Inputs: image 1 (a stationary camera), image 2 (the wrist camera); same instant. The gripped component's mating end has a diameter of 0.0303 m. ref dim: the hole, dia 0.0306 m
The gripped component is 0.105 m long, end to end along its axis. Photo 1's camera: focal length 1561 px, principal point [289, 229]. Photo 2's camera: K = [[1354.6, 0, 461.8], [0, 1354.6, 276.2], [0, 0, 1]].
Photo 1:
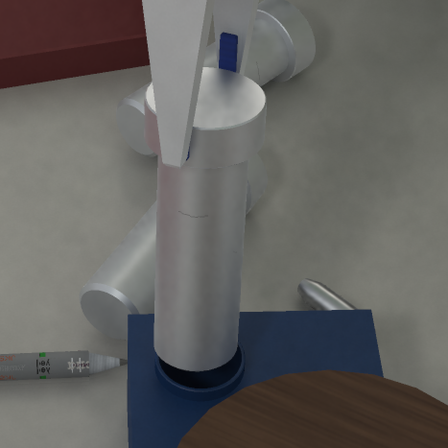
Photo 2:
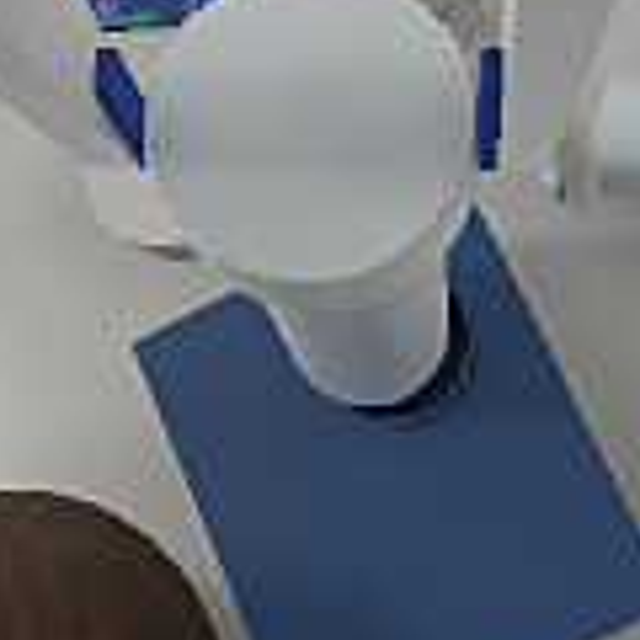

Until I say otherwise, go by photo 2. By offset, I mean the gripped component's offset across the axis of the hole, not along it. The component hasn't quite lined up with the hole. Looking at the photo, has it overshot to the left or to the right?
It has overshot to the left.
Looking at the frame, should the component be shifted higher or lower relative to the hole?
Lower
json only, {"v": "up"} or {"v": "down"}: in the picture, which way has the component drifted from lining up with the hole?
{"v": "up"}
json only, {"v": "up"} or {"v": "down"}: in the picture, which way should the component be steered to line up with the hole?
{"v": "down"}
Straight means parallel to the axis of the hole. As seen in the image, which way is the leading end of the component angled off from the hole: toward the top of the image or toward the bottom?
bottom
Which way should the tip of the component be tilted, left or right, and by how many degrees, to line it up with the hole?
Right, 9 degrees
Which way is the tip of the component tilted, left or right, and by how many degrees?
Left, 9 degrees
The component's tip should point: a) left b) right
b
